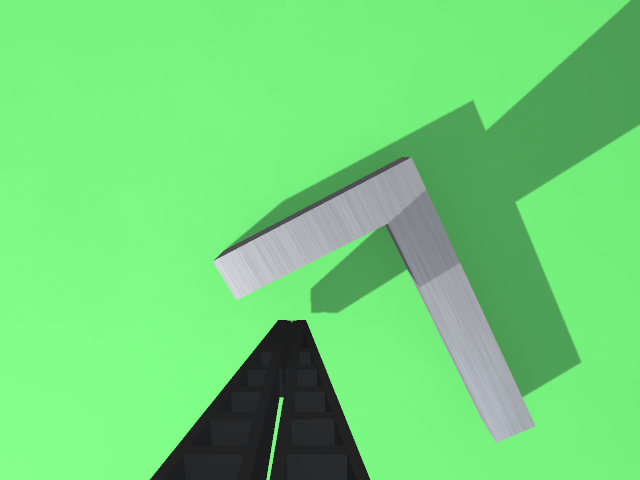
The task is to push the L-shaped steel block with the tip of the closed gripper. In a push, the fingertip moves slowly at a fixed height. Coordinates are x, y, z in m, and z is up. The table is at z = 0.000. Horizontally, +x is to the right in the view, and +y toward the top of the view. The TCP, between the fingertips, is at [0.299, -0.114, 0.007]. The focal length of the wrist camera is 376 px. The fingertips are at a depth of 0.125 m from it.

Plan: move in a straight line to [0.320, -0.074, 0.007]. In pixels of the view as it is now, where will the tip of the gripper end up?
[357, 212]

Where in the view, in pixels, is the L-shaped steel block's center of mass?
[400, 282]

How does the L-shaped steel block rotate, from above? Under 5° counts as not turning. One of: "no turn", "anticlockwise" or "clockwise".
clockwise
